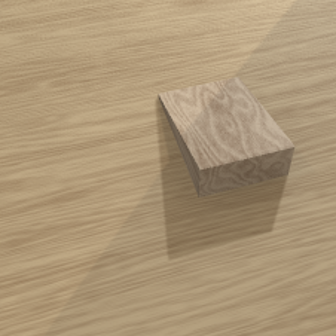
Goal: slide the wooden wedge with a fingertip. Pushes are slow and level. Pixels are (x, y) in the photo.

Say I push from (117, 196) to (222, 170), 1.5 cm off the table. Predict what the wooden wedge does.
It slides, and turns counterclockwise by about 25° (seen from above).
